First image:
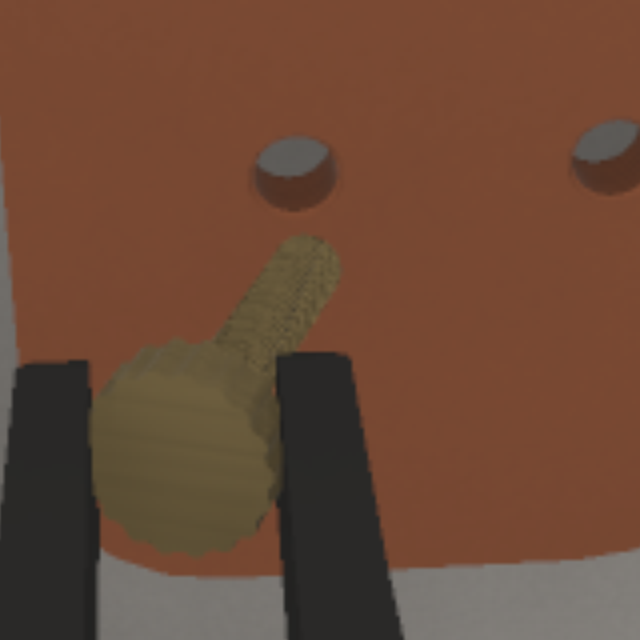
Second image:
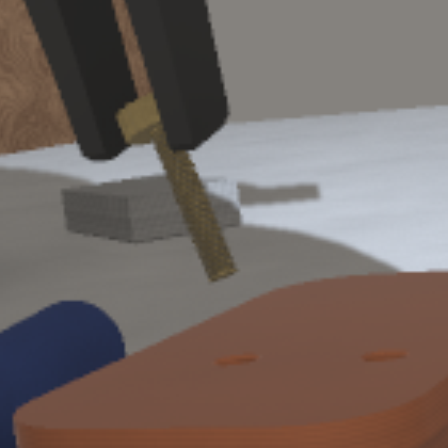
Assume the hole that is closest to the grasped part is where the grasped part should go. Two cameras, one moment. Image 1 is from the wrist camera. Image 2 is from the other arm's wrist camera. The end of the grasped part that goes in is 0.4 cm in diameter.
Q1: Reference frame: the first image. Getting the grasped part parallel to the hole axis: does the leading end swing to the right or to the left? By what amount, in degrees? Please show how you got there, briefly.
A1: Leading end at (308, 265)
20 mm back along its center line: (196, 433)
If it were straight, that would be at (347, 483)
The difference has a component of 139.8 px to the left
At about 21.11 px/mm, that's 139.8 / 21.11 = 6.6 mm
Its rear end leans asin(6.6 / 20) = 19° that way, so its leading end points to the right
Final answer: 19° left

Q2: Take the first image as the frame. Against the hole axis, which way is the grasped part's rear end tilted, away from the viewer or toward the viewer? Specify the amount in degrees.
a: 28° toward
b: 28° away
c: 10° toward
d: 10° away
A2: c
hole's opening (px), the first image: (296, 177)
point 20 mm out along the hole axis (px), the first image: (330, 362)
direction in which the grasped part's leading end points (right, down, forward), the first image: [0.33, -0.32, 0.89]
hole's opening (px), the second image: (236, 359)
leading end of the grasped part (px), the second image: (223, 276)
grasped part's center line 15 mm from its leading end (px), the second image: (177, 163)
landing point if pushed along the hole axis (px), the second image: (234, 359)
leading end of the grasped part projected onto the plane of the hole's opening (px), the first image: (292, 177)

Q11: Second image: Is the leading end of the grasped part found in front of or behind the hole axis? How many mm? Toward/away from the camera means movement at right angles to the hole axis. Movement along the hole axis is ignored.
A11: 0.1 mm behind
